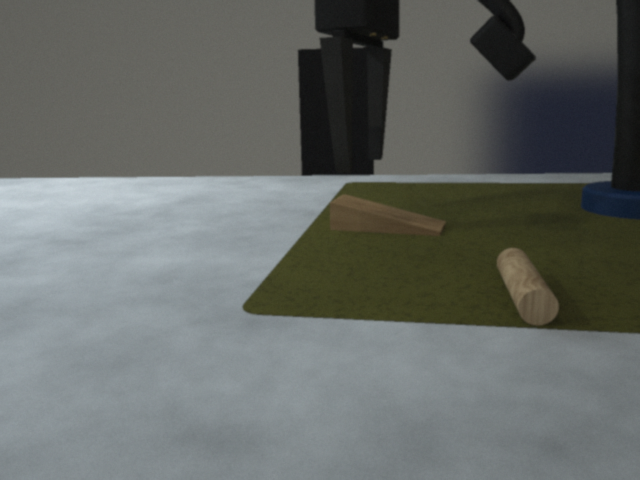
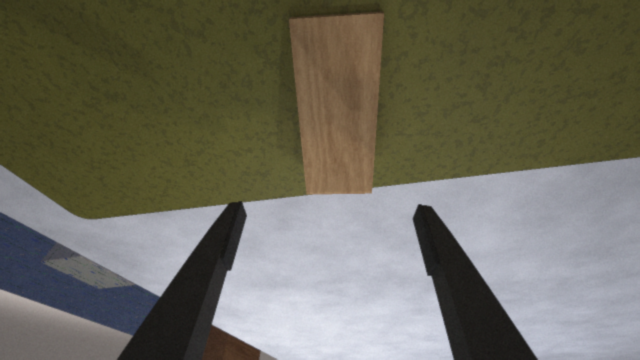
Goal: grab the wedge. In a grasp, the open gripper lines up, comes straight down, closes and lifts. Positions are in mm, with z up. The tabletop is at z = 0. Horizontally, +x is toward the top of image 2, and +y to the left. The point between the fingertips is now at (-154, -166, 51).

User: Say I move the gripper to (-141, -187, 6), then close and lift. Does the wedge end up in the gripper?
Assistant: Yes.
